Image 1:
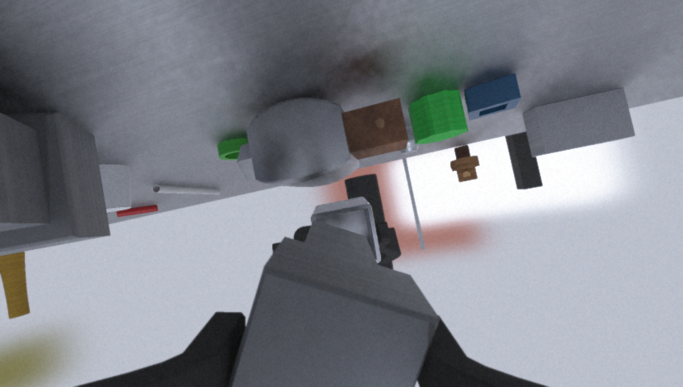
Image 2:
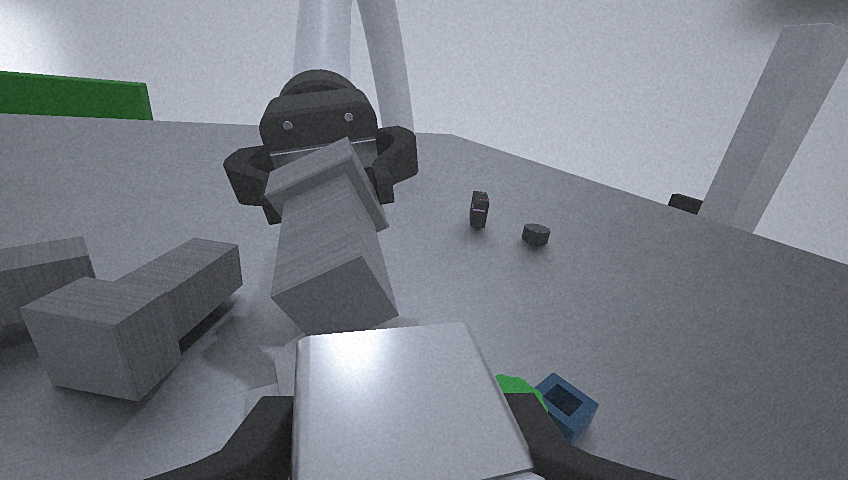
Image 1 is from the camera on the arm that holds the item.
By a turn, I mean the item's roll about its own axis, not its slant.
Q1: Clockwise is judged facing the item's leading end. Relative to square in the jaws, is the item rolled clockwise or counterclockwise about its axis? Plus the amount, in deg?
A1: 16° counterclockwise
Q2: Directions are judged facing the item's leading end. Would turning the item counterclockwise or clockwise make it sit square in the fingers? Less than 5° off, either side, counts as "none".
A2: clockwise
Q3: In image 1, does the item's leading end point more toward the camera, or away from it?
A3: away
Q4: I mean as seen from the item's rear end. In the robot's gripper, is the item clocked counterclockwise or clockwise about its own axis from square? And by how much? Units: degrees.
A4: 16° clockwise
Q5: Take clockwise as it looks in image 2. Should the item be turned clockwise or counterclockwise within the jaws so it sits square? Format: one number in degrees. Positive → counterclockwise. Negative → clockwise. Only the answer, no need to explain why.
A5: -16
